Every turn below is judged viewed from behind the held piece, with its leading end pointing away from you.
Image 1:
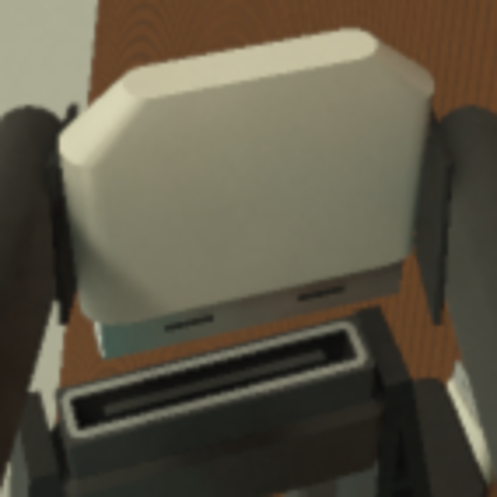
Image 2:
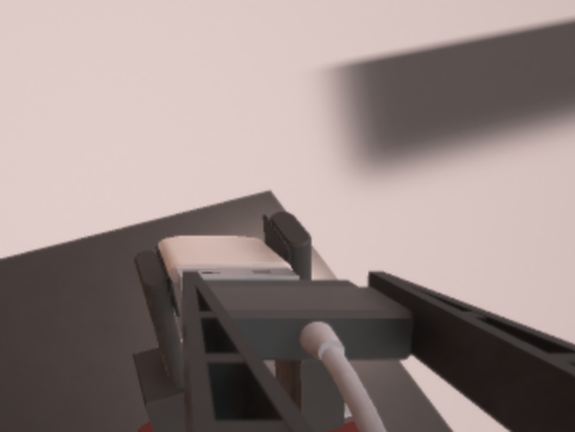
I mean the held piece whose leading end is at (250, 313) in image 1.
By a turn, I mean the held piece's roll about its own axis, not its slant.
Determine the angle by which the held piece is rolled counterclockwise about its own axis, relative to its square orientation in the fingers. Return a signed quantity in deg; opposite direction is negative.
17
